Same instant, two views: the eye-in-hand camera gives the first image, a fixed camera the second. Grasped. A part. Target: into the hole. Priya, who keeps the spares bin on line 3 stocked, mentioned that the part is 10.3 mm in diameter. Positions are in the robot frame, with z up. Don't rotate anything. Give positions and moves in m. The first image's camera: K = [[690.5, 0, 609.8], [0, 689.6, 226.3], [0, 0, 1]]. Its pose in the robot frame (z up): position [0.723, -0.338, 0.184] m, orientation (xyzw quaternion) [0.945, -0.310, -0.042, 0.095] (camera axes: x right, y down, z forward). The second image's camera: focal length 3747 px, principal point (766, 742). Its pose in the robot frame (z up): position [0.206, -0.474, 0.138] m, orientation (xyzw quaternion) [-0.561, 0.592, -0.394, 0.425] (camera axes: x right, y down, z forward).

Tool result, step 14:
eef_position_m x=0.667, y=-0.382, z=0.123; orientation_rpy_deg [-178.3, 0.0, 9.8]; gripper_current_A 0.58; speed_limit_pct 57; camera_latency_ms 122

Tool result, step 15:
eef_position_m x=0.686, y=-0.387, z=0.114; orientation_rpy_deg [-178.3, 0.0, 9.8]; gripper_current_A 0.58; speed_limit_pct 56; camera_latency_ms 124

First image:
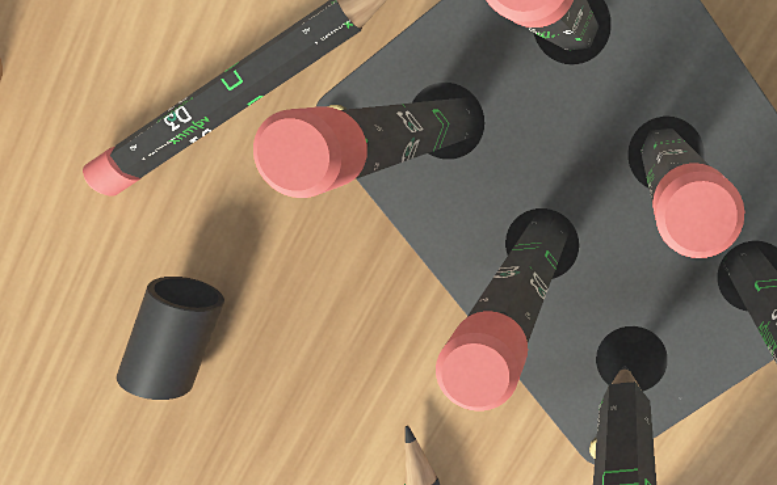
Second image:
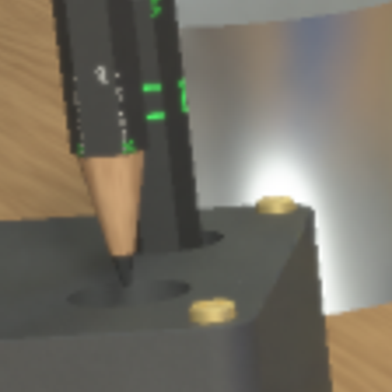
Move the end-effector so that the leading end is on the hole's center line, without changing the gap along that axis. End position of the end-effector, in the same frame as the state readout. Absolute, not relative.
x=0.688, y=-0.387, z=0.114
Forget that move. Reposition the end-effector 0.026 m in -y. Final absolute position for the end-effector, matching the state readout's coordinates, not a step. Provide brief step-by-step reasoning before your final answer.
Now at x=0.686, y=-0.387, z=0.114
Move by x=0.000, y=-0.026, z=0.000
x: 0.686 + 0.000 = 0.686
y: -0.387 - 0.026 = -0.413
z: 0.114 + 0.000 = 0.114
=> x=0.686, y=-0.413, z=0.114
